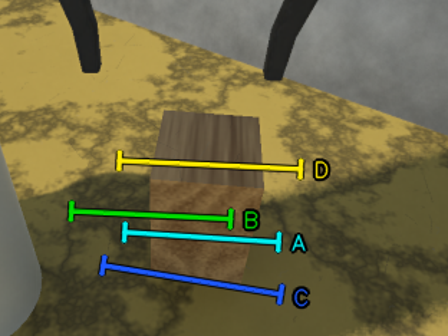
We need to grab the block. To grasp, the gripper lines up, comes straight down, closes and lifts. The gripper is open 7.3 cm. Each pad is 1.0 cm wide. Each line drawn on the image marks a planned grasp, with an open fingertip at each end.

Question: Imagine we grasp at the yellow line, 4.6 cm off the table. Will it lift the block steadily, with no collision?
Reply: Yes
